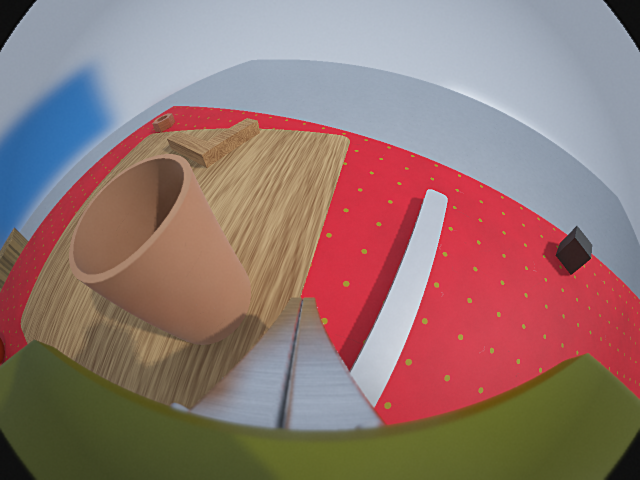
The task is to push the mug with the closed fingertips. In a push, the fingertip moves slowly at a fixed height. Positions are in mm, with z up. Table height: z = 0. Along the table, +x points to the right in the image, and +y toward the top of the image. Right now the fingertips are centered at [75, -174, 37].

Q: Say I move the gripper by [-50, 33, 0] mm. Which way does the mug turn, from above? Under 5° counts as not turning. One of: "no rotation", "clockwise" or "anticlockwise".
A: anticlockwise
